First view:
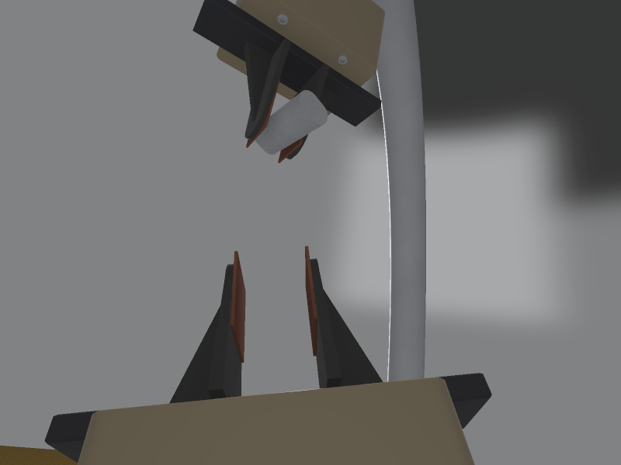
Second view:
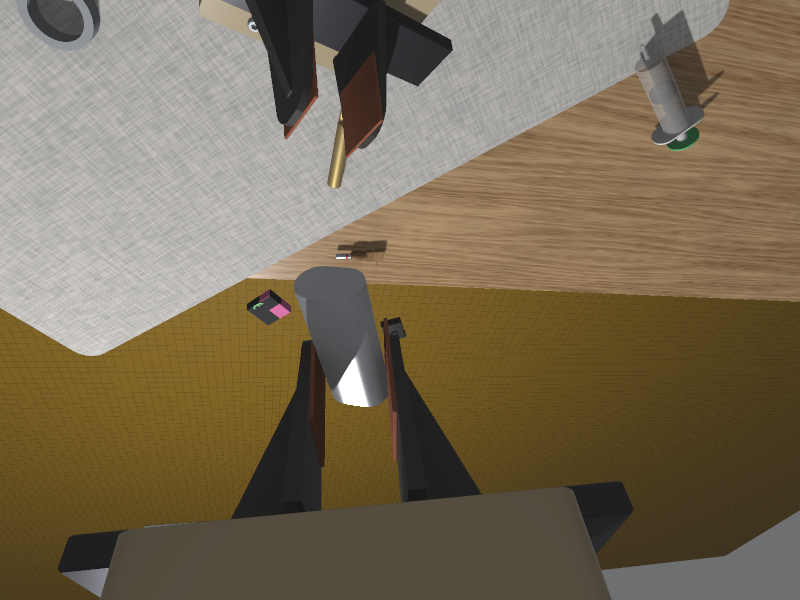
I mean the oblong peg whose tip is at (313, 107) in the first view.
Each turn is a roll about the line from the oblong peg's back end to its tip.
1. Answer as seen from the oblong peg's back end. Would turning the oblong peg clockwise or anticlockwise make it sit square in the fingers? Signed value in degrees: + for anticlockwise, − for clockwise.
-20
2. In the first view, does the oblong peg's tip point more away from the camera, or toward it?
Toward
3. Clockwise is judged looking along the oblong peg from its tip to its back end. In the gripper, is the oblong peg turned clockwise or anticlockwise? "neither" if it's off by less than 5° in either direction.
Clockwise
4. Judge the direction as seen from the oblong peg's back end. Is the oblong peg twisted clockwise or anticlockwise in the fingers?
Anticlockwise
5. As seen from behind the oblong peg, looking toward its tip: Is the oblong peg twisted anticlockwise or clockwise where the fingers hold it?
Anticlockwise
